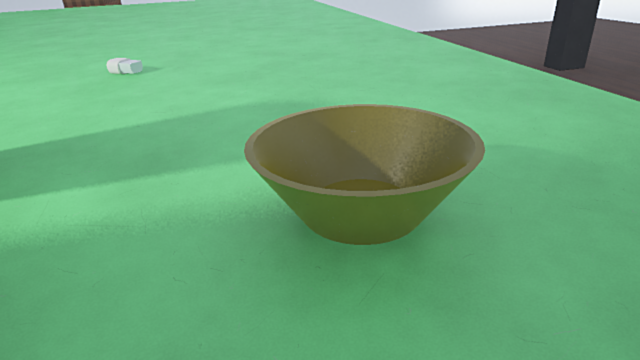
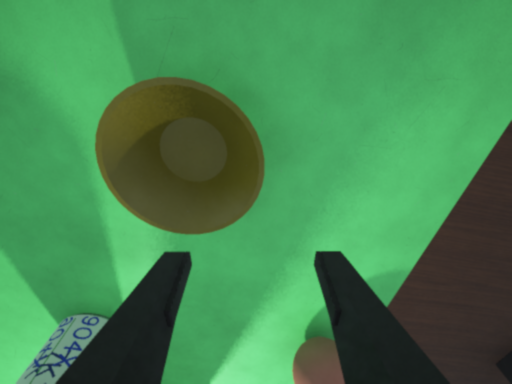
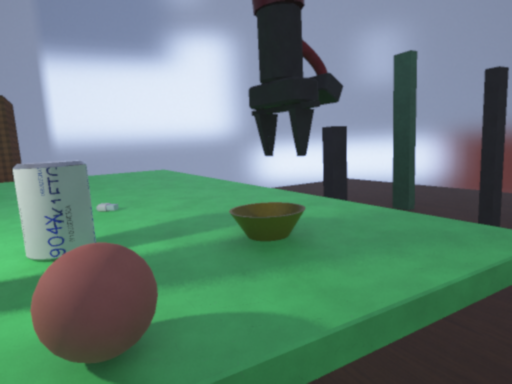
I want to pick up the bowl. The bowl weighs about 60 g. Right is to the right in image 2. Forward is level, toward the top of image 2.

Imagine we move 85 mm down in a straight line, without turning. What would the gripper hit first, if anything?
Nothing
